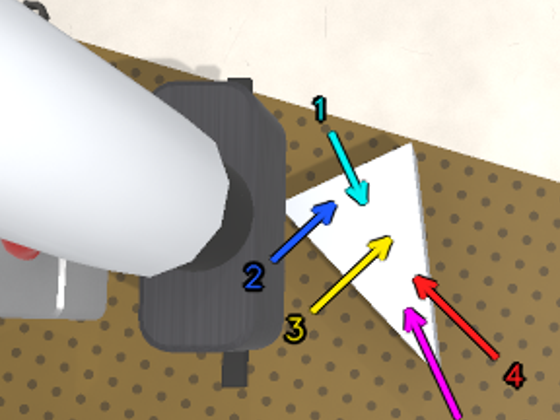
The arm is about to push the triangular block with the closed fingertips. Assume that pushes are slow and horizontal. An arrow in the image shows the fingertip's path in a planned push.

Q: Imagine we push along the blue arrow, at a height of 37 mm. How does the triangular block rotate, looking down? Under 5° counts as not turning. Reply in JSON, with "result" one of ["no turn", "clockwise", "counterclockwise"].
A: {"result": "clockwise"}
